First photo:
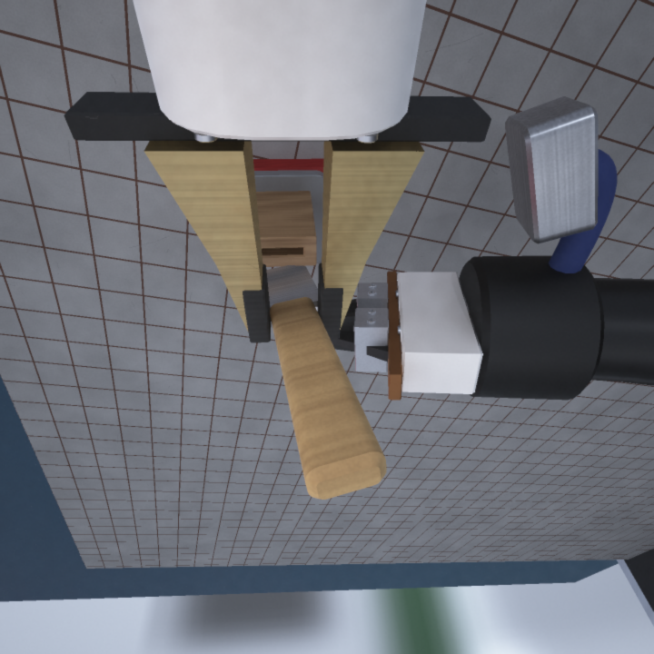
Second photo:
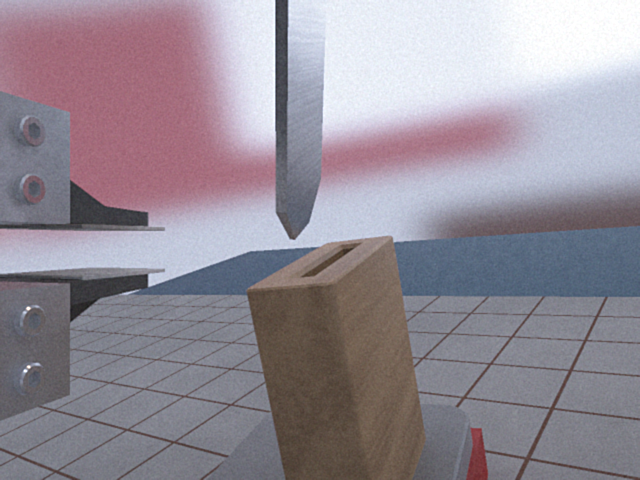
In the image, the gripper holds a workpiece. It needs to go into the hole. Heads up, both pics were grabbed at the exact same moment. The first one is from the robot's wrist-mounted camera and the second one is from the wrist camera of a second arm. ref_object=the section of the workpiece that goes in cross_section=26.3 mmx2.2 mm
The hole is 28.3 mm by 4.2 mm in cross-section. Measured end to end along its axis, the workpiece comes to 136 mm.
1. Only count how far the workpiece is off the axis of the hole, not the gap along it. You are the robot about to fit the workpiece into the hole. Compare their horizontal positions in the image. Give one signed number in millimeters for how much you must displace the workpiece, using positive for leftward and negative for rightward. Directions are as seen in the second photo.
-4.9 mm
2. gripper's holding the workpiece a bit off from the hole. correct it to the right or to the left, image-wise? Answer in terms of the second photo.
to the right
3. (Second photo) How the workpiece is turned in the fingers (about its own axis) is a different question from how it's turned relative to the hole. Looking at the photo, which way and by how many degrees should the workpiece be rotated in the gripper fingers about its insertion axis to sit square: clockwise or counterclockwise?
clockwise, 9°
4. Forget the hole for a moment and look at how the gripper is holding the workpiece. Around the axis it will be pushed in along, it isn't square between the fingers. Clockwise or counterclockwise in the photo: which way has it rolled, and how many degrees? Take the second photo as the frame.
counterclockwise, 9 degrees
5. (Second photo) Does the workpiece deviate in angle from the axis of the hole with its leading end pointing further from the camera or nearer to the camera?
Further
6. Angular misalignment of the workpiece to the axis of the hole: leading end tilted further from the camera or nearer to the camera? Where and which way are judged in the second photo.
Further
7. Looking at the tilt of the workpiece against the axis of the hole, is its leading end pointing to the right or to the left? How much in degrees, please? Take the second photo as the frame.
11 deg left
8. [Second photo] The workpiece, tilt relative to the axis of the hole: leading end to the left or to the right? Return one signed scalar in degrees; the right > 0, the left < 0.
-11
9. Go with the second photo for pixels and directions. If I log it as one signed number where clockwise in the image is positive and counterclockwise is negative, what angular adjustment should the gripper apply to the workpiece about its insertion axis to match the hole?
7°
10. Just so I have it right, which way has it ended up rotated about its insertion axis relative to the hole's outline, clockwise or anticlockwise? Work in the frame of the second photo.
Anticlockwise
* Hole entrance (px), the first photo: (275, 252)
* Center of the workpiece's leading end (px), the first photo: (278, 268)
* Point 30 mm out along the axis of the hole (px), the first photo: (275, 289)
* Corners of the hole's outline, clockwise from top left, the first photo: (247, 250), (303, 248), (303, 255), (248, 257)
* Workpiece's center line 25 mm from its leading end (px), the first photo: (283, 286)
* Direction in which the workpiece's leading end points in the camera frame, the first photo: [-0.22, -0.45, 0.87]
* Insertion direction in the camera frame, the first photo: [-0.09, -0.69, 0.72]
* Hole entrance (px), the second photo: (328, 258)
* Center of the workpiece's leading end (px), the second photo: (300, 230)
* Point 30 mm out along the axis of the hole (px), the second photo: (302, 114)
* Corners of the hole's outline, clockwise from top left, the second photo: (291, 277), (342, 245), (358, 243), (311, 275)
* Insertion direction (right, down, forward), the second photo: [0.18, 0.97, 0.14]
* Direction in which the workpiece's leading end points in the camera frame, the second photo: [-0.03, 0.93, 0.36]
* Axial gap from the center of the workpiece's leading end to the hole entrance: 6.8 mm
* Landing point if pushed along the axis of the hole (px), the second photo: (305, 261)
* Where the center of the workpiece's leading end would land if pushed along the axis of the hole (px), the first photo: (278, 260)
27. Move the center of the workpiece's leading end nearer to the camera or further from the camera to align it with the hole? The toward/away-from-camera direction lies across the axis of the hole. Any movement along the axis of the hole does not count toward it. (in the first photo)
Nearer
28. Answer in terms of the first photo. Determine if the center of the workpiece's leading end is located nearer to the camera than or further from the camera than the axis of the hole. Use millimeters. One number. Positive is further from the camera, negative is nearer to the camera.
4.9
